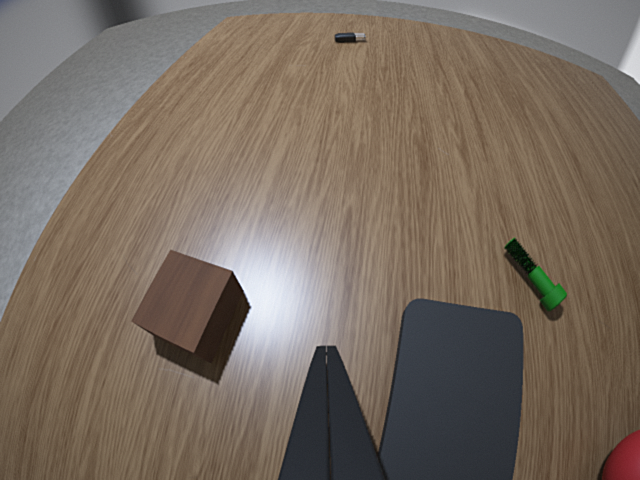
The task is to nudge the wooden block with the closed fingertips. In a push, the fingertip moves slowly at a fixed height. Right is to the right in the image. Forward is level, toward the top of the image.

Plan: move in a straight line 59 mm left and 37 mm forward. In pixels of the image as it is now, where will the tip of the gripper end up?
(226, 287)

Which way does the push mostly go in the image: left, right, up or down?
left

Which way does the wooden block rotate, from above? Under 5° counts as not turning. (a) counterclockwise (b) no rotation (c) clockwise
a
